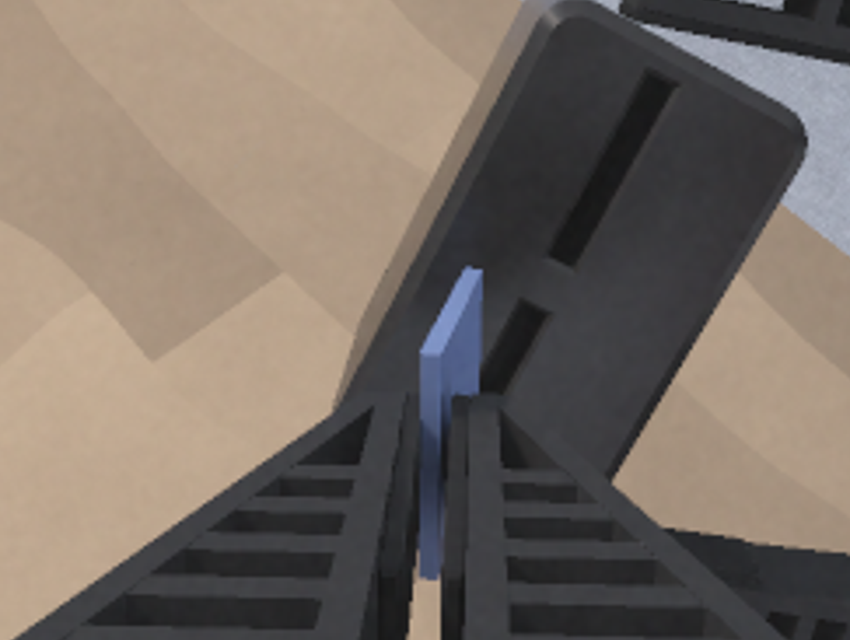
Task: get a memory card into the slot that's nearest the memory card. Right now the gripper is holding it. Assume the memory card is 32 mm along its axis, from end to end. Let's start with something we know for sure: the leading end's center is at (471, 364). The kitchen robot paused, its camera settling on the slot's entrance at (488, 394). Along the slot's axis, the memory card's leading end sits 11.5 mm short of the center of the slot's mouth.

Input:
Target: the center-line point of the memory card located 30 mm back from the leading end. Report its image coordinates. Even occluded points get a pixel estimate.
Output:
(432, 462)

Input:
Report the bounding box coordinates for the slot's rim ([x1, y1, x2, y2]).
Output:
[431, 303, 548, 480]

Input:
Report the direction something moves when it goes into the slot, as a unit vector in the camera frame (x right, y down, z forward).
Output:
[0.00, -0.32, 0.95]

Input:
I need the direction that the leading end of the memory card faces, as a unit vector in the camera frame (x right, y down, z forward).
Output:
[0.12, -0.32, 0.94]

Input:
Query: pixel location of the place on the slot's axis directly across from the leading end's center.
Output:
(489, 425)

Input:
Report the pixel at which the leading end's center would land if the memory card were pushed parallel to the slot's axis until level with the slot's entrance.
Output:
(472, 336)

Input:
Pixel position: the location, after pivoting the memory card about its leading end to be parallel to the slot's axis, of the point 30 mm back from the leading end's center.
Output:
(469, 461)

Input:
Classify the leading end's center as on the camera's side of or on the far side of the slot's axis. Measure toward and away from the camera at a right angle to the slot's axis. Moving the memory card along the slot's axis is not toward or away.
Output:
Camera's side

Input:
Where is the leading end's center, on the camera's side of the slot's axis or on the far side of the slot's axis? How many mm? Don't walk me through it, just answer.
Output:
Camera's side, 7.8 mm

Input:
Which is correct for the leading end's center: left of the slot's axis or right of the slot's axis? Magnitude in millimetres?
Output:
Left, 2.2 mm

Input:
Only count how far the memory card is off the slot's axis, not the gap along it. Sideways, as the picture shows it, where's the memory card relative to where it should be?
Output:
Too far left

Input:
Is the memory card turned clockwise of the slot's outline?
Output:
No.

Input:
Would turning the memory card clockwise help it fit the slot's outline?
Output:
Yes.

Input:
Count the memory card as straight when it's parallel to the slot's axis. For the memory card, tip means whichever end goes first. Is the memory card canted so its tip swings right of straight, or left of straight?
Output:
Right

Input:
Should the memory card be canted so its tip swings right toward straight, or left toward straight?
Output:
Left
